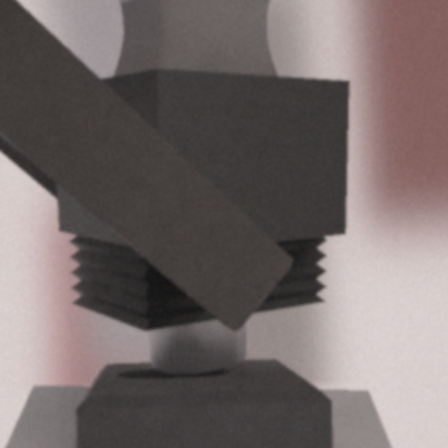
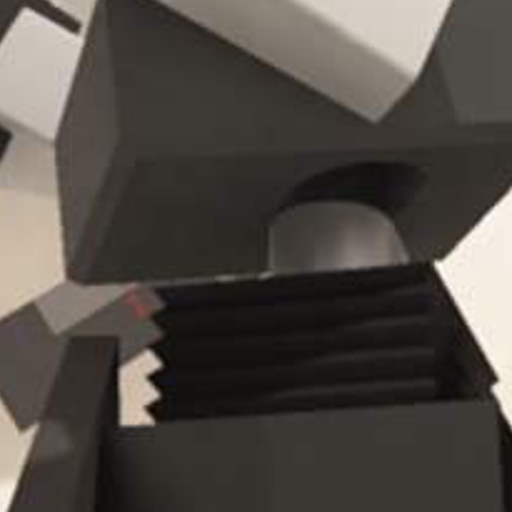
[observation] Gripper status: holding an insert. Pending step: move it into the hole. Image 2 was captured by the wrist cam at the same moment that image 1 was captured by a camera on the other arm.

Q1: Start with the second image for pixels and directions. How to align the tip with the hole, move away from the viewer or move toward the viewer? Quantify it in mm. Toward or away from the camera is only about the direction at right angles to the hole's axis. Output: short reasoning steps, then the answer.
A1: The second image: tip at (338, 234), hole at (348, 201)
The first image: tip at (199, 361), hole at (174, 372)
Let g be the gap along the axis, d the offset away from the second image's camera, and s the offset to the right in the second image
s ≈ -1.4 mm
In the second image it looks 2.9 mm out along the axis: 0.94 g + 0.34 d = 2.9
In the first image it looks 4.0 mm across the axis (right is positive): 0.93 d - 0.36 s = 4.0
Solving: g = 1.7 mm, d = 3.8 mm
=> Toward, 3.8 mm
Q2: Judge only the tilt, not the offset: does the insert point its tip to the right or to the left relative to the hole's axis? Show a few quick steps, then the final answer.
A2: Tip at (338, 234)
20 mm back along its center line: (340, 456)
If it were straight, that would be at (377, 455)
The difference has a component of 37.1 px to the left
At about 11.73 px/mm, that's 37.1 / 11.73 = 3.2 mm
Its rear end leans asin(3.2 / 20) = 9° that way, so its tip points to the right
=> Right
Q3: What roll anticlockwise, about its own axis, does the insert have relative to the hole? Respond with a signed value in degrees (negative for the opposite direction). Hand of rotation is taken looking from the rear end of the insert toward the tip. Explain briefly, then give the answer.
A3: Across its tip, its midline runs from (283, 240) to (394, 229)
Matched to the hole, that would run from (283, 229) to (393, 240)
So it's rolled about 30° anticlockwise
=> 30
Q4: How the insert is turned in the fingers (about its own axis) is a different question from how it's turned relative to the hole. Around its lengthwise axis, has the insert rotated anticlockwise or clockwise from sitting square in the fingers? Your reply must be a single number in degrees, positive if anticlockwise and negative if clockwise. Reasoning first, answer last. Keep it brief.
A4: Across its tip, its midline runs from (283, 240) to (394, 229)
Square in the fingers, that would run from (281, 234) to (395, 235)
So it's rolled about 16° anticlockwise
=> 16
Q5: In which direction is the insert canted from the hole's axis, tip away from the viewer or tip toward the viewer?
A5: Away
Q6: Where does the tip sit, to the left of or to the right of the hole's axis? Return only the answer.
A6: Left
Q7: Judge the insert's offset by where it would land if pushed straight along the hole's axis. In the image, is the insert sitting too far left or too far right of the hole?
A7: Left
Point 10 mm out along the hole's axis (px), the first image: (173, 310)
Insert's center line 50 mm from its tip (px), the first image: (195, 35)
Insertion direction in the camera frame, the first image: [0.02, 1.00, 0.02]
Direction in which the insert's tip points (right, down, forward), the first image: [0.01, 0.98, 0.19]
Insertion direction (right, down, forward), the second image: [-0.16, -0.86, 0.49]
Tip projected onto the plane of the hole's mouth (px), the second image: (335, 217)
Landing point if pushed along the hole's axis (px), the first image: (199, 372)
